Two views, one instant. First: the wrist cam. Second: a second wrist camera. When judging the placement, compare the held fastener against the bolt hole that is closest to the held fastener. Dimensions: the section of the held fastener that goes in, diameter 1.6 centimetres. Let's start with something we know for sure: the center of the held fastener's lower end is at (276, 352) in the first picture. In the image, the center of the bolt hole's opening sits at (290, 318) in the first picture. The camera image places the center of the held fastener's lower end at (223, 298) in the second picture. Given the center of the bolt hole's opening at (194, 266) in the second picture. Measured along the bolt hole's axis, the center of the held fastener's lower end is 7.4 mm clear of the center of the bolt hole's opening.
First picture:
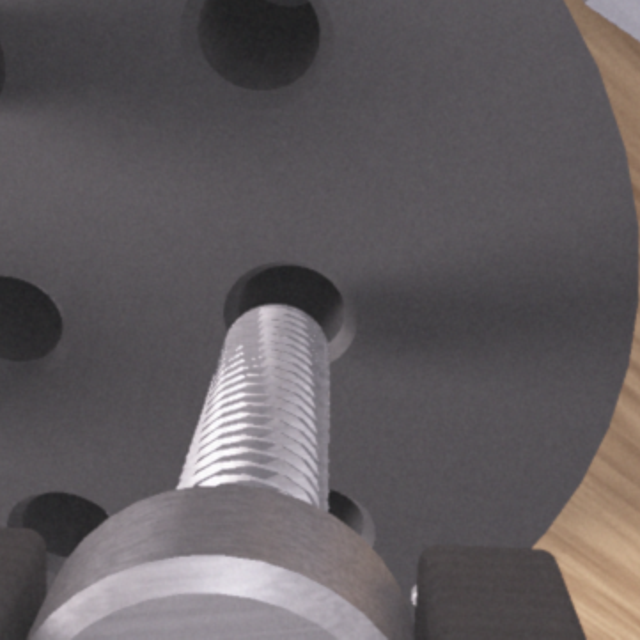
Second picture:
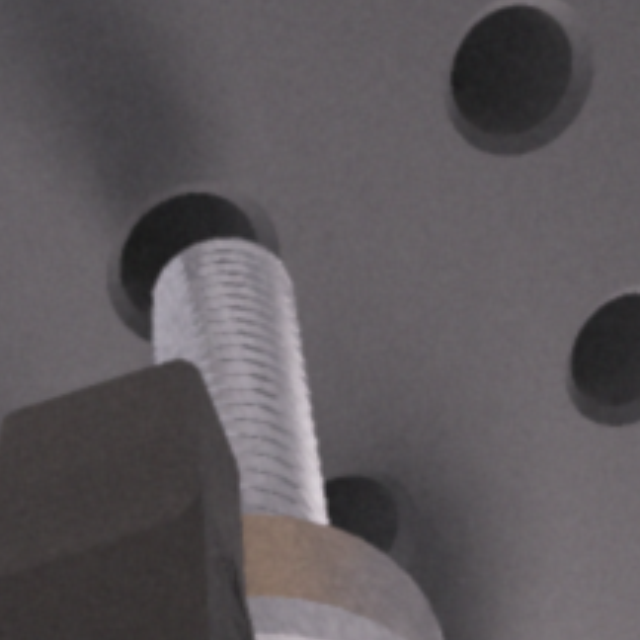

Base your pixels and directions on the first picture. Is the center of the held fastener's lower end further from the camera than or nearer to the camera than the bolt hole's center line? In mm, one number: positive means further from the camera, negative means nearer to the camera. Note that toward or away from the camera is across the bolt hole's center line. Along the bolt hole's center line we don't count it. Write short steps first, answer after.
The first picture: leading end at (276, 352), bolt hole at (290, 318)
The second picture: leading end at (223, 298), bolt hole at (194, 266)
Let g be the gap along the axis, d the offset away from the first picture's camera, and s the offset to the right in the first picture
s ≈ -1.2 mm
In the first picture it looks 5.2 mm out along the axis: 0.6 g + 0.8 d + 0.01 s = 5.2
In the second picture it looks 0.6 mm across the axis (right is positive): 0.94 d + 0.33 s = 0.6
Solving: g = 7.3 mm, d = 1.1 mm
Final answer: 1.1
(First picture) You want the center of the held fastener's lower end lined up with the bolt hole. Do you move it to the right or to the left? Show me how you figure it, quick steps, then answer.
Leading end at (276, 352), bolt hole at (290, 318)
Gap along the axis ≈ 7.4 mm
Pushed straight in, it lands at (281, 322)
Its miss has a component of 8.0 px to the left
Scale that way ≈ 6.48 px/mm
Offset = 8.0 / 6.48 = 1.2 mm
Final answer: Right
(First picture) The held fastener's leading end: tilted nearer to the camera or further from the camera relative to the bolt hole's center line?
Further
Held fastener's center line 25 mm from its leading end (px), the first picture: (262, 437)
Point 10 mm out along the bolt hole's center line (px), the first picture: (283, 360)
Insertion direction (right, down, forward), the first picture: [0.06, -0.41, 0.91]
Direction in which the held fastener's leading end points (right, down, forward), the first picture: [0.01, -0.16, 0.99]
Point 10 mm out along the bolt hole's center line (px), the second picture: (219, 301)
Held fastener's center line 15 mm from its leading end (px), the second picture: (227, 367)
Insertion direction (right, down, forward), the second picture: [-0.37, -0.28, 0.89]
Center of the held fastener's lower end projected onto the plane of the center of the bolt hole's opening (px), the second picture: (205, 273)
